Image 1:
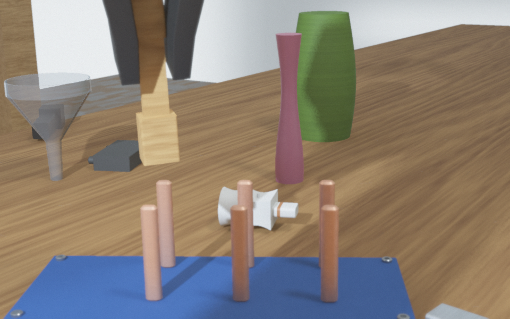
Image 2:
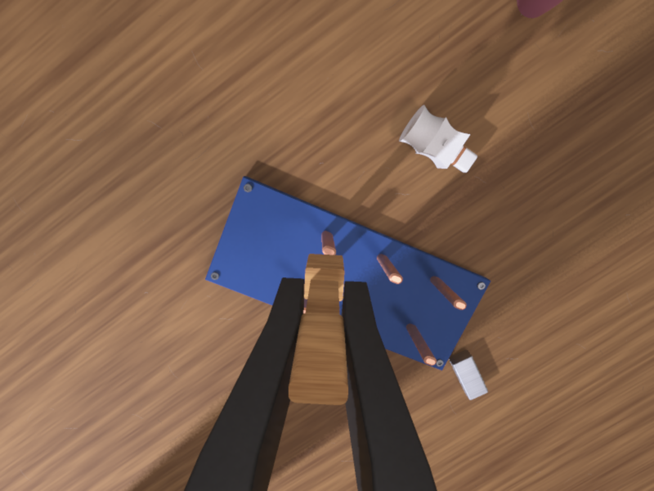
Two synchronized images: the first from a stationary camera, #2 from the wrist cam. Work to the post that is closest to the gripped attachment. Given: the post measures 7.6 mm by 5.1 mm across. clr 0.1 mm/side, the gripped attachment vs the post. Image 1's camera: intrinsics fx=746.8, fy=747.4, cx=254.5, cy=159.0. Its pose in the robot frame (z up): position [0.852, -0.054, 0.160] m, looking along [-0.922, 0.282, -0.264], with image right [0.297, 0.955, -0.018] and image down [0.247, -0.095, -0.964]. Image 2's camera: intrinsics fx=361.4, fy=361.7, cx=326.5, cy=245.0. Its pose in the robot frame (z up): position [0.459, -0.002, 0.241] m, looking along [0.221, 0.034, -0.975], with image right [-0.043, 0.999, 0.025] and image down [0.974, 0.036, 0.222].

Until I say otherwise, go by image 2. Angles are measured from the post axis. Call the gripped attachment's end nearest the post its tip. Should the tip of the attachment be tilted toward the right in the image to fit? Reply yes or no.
no

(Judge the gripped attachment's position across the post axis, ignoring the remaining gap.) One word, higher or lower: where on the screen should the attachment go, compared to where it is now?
higher

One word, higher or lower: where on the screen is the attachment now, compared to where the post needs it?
lower

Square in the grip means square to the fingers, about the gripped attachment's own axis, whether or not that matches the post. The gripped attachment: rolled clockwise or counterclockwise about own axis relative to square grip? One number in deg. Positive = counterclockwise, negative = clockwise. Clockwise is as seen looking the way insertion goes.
0

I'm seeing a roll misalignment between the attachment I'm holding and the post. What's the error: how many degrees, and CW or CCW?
20° CCW

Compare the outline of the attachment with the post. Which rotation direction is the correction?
Clockwise

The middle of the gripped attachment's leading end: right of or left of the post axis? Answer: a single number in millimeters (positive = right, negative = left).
-2.5

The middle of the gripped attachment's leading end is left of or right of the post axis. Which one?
left

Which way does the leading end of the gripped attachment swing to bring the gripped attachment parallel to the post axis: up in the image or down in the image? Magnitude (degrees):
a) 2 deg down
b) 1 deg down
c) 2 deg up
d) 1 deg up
a

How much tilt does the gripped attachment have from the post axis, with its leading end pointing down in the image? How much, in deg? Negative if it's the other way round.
-2
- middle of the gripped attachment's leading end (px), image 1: [159, 159]
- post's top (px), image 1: [163, 180]
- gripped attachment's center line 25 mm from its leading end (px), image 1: [155, 108]
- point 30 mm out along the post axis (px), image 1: [160, 120]
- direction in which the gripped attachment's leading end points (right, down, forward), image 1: [0.04, 0.95, 0.31]
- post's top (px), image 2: [329, 251]
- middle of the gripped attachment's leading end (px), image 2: [325, 268]
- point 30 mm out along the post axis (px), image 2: [331, 267]
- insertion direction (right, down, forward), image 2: [-0.03, -0.22, 0.97]
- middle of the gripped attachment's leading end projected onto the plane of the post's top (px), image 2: [324, 261]
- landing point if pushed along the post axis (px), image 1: [161, 184]
